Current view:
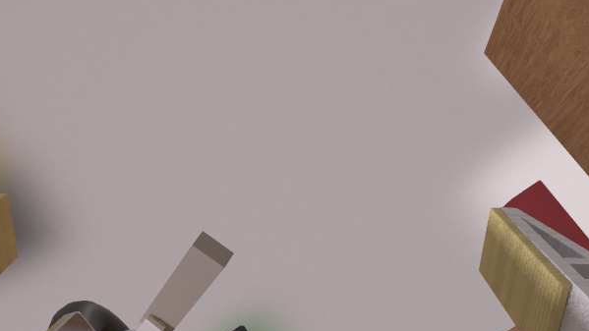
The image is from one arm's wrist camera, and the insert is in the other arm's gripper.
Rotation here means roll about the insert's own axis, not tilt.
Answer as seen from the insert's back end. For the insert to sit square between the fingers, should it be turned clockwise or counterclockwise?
counterclockwise
